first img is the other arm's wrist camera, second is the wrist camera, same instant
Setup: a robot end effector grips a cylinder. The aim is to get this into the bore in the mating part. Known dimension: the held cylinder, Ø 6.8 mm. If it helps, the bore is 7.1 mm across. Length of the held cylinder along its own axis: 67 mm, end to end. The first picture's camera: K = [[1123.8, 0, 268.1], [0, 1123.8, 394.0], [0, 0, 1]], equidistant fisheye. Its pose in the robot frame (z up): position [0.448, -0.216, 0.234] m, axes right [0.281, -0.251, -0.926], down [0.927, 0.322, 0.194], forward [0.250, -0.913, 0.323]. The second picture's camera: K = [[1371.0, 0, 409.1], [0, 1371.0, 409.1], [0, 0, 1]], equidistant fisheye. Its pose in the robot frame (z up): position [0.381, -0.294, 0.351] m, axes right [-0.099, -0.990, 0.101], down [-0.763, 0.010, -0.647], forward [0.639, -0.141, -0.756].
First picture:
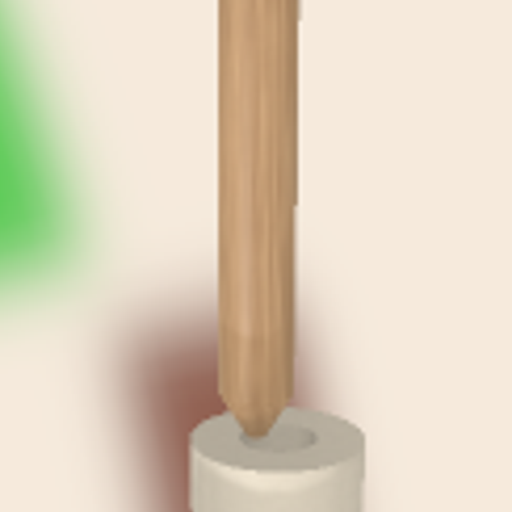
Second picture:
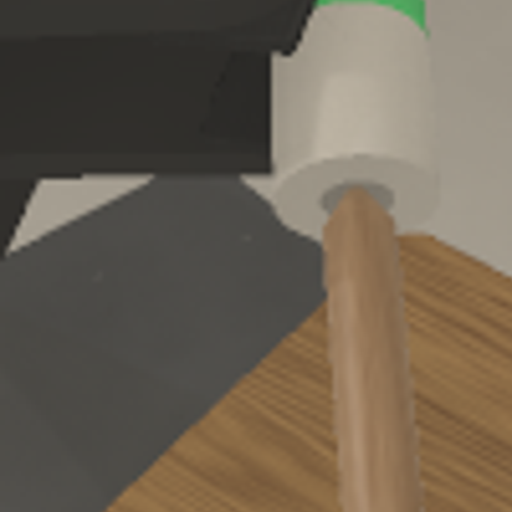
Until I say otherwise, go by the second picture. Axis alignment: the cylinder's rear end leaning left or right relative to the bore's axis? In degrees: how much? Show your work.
Tip at [356, 191]
30 mm back along its center line: [382, 498]
If it were straight, that would be at [373, 499]
The difference has a component of 8.4 px right
At about 12.01 px/mm, that's 8.4 / 12.01 = 0.7 mm
Its rear end leans asin(0.7 / 30) = 1° that way, so its tip points left
Final answer: 1° right

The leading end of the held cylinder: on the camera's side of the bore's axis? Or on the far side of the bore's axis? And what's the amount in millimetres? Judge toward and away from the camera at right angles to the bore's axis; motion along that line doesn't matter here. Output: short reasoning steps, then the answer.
The second picture: tip at [356, 191], bore at [357, 201]
The first picture: tip at [256, 434], bore at [278, 437]
Let g be the gap along the axis, d the offset away from the second picture's camera, and s the offset to the right in the second picture
s ≈ 0.0 mm
In the second picture it looks -0.9 mm out along the axis: 0.85 g + 0.52 d = -0.9
In the first picture it looks -2.0 mm across the axis (right is positive): 0.99 d + 0.12 s = -2.0
Solving: g = 0.2 mm, d = -2.0 mm
Final answer: 2.0 mm to the camera's side
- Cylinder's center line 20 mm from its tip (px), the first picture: [257, 214]
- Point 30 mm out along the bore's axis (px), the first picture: [281, 101]
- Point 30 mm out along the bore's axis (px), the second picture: [374, 504]
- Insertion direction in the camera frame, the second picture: [-0.06, -0.92, 0.39]
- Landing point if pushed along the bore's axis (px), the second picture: [356, 189]
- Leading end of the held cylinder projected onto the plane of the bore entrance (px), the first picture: [256, 436]
